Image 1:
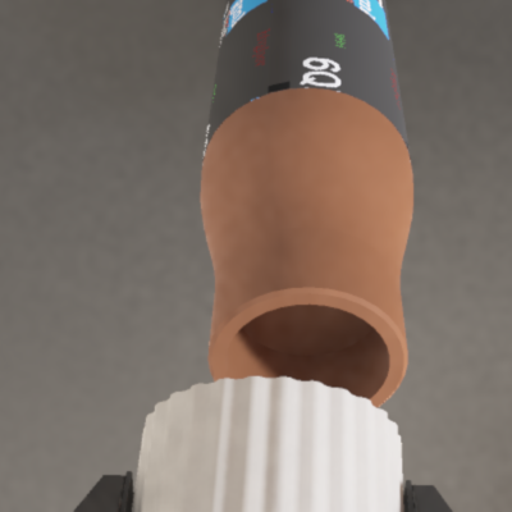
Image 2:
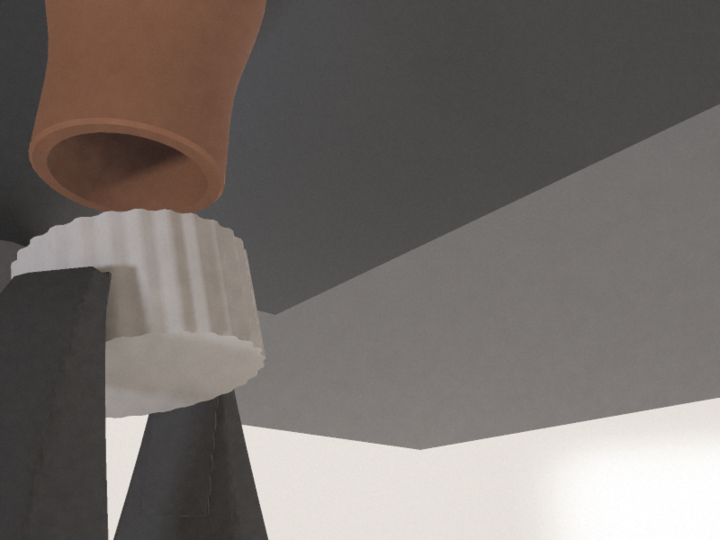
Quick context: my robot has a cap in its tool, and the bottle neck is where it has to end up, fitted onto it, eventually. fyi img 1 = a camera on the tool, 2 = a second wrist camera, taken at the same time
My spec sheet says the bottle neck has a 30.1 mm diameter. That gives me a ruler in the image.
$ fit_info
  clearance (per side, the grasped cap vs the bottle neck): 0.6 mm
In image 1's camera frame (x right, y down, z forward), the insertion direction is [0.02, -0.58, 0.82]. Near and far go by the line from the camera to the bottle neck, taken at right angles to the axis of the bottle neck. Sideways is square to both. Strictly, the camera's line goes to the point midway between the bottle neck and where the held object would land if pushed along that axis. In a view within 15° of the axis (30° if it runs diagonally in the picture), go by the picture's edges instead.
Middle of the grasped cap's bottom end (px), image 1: x=271, y=440
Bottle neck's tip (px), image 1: x=307, y=364
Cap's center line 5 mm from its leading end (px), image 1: x=270, y=474
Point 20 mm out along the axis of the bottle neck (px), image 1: x=308, y=476
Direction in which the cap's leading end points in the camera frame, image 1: [0.04, -0.75, 0.66]
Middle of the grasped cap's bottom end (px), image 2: x=135, y=269
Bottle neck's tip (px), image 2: x=129, y=177
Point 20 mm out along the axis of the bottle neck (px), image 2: x=111, y=292
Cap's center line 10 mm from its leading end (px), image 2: x=141, y=326
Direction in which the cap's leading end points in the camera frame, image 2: [-0.23, -0.88, 0.42]
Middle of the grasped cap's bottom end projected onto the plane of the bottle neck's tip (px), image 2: x=146, y=192
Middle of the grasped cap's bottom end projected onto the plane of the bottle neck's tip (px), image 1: x=274, y=364
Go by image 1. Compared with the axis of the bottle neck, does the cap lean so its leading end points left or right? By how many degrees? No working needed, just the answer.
1.4° right
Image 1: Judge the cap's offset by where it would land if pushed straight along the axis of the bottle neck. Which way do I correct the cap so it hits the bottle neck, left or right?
right
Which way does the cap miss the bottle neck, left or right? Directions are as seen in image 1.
left
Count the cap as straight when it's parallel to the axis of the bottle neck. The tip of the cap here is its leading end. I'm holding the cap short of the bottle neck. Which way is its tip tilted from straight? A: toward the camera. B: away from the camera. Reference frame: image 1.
A
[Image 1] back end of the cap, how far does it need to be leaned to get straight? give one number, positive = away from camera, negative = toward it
-13.2°
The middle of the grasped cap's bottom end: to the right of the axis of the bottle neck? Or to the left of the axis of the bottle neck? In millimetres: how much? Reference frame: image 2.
2.9 mm right
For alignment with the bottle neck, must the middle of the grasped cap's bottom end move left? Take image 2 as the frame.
Yes
